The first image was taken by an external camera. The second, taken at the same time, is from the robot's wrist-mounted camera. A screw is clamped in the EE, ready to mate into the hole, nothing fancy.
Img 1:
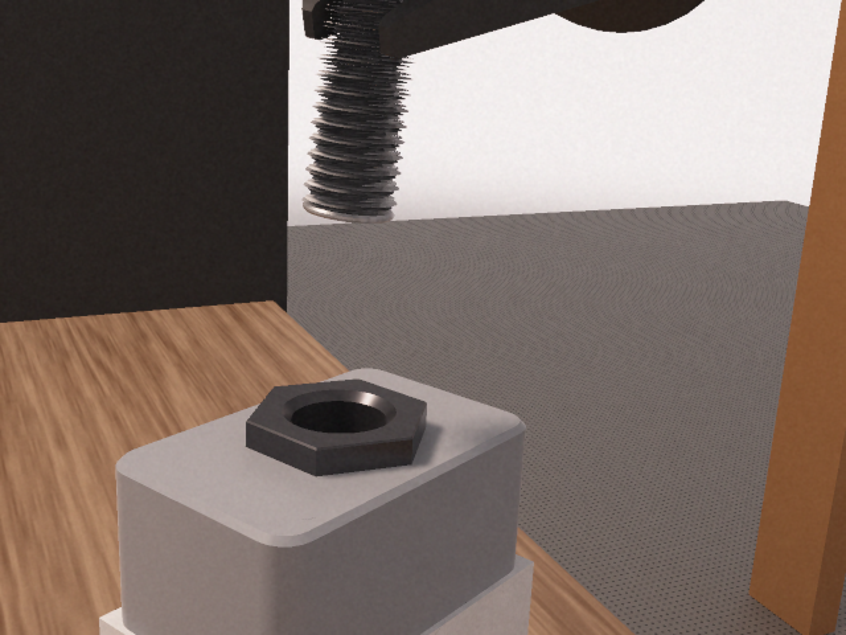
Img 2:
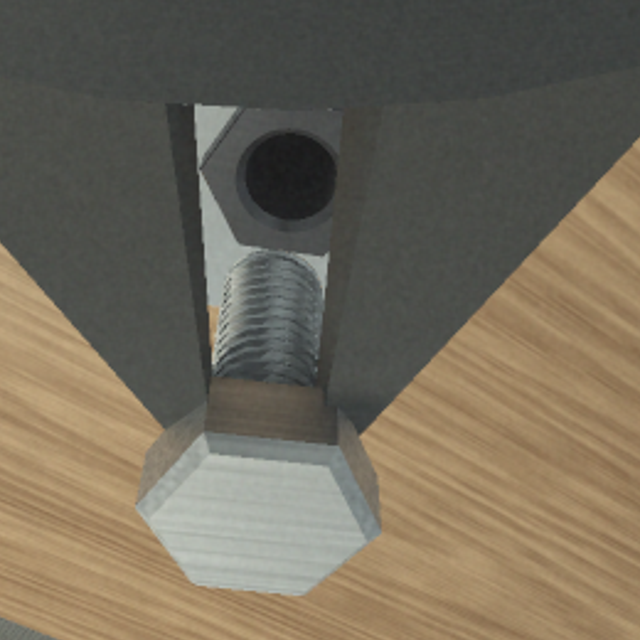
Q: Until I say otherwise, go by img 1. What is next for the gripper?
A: Swing the screw's rear end 5° to the left, pivoting on its tip. Move the screw 0.8 mm to the left and 1.1 mm toward the viewer. Then guide it straight in.
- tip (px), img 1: x=348, y=213
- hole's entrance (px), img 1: x=339, y=410
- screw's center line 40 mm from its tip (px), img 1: x=371, y=16
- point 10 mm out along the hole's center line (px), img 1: x=340, y=367
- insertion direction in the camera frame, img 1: [-0.05, 0.95, 0.30]
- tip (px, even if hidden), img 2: x=272, y=293
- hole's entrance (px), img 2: x=290, y=183
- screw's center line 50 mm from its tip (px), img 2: x=262, y=467
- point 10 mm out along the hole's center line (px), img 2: x=286, y=206
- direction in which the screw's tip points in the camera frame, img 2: [0.05, -0.71, 0.70]
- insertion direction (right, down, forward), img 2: [0.10, -0.76, 0.64]
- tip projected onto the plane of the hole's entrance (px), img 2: x=290, y=177
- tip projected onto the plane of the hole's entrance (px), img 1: x=343, y=408
